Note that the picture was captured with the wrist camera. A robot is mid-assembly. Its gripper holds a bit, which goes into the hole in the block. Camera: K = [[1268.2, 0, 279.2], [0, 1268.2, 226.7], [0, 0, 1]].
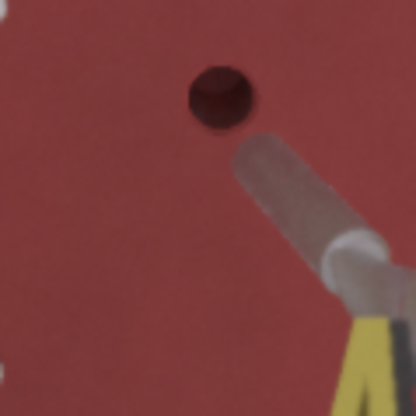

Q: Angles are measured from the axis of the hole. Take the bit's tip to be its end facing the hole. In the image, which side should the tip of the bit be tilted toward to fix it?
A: Right
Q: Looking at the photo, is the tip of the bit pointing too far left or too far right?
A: It's pointing too far left.
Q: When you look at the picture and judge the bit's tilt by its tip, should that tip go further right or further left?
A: The tip should go further right.
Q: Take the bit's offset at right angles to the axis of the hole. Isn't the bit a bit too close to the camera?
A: No
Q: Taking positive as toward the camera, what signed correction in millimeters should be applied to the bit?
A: +1.9 mm
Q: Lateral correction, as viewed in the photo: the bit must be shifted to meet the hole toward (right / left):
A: Left
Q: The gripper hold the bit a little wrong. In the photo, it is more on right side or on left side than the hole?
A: Right side
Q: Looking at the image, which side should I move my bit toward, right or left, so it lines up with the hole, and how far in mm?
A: Left, 3.8 mm
